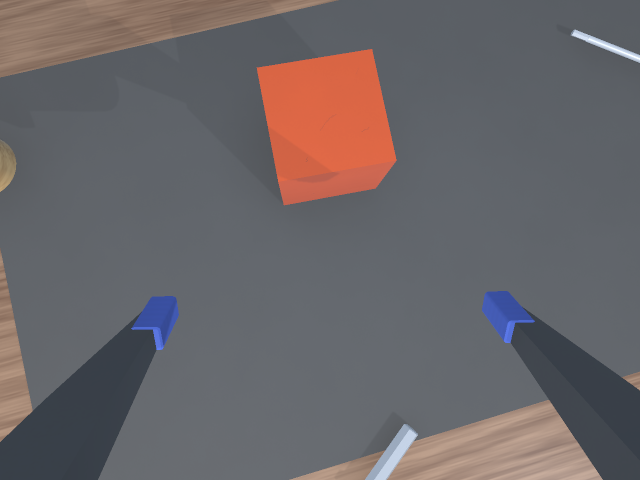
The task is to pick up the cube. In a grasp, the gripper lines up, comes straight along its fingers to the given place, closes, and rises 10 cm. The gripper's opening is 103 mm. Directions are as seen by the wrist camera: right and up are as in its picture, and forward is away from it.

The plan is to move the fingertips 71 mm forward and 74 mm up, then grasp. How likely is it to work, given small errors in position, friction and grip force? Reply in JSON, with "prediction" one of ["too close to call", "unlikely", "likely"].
{"prediction": "likely"}
